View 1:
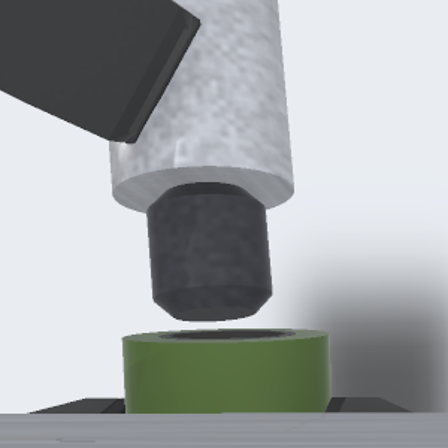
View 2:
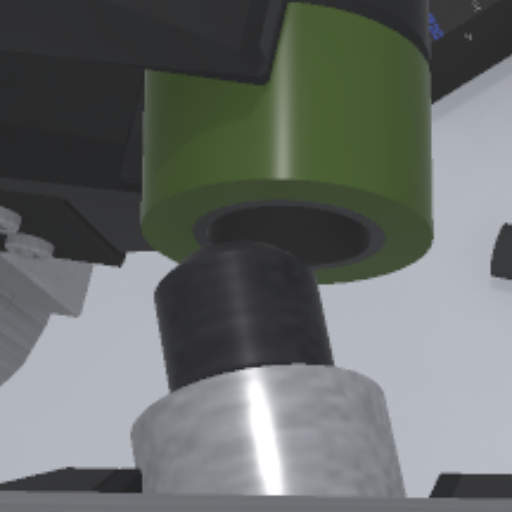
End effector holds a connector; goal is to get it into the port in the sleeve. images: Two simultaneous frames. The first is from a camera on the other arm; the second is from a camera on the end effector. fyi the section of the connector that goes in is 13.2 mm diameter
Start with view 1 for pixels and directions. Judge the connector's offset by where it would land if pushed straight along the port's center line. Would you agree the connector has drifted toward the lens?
Yes

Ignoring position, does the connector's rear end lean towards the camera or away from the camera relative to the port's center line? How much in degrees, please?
13.0 deg away

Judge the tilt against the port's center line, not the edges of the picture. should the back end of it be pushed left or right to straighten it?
right

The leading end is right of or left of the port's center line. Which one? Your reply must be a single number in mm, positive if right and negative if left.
-1.4

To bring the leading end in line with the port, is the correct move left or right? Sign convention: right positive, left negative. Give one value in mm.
1.4
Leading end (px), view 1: [215, 314]
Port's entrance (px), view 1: [228, 334]
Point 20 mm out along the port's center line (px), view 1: [222, 163]
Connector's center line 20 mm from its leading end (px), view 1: [201, 143]
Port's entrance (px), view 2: [290, 236]
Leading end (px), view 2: [232, 269]
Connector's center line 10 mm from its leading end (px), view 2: [252, 376]
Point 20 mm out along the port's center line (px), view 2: [289, 468]
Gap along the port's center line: 2.7 mm
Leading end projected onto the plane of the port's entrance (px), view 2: [233, 239]
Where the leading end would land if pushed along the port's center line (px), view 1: [216, 337]
